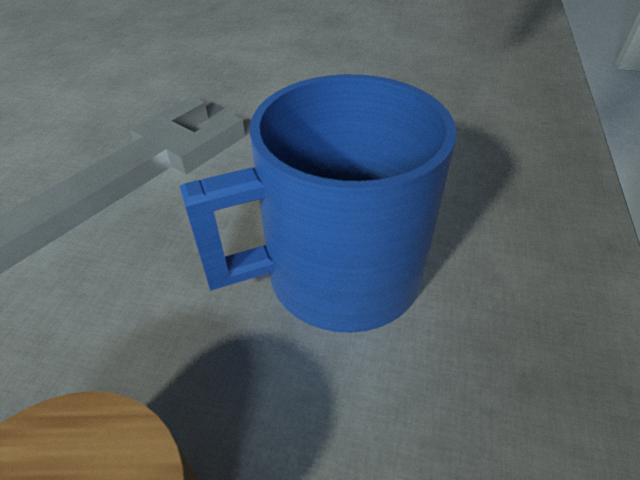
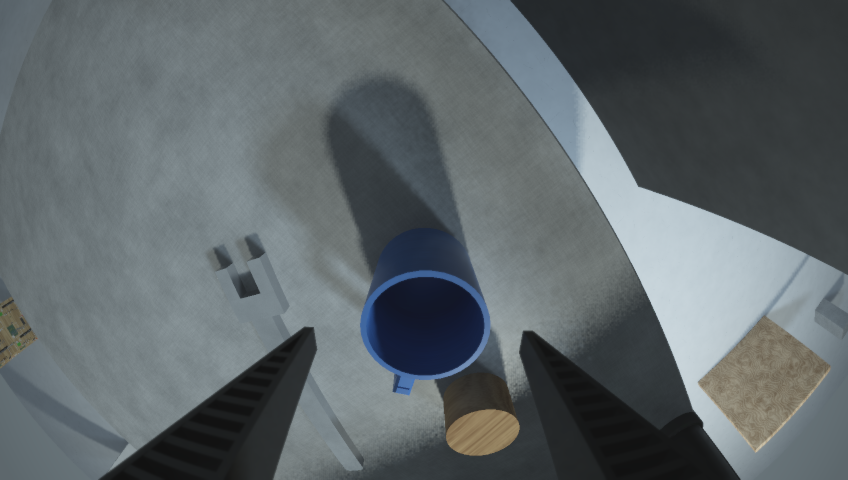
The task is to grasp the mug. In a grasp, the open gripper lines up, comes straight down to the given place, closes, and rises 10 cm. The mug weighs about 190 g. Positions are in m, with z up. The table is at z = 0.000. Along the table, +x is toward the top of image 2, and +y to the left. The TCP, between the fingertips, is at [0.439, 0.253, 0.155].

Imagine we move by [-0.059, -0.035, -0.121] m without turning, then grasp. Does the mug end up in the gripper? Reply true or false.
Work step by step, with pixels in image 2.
Open fingertips: [422, 312] and [516, 312]
Their height above the table: 0.035 m
Way in: clear.
The fingers overlap it by 0.047 m from their tips.
Width at the pads: 0.010 m
Once gripped, the pads press on it about 5° from head-on.
Weight: about 190 g
Center of mass: [422, 301], 0.034 m horizontally from the middle of where it's gripped
The pads can hold that.
Answer: true

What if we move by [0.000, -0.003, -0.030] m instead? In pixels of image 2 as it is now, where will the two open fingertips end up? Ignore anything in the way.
[342, 297] and [509, 299]

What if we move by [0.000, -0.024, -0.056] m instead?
[399, 272] and [539, 273]
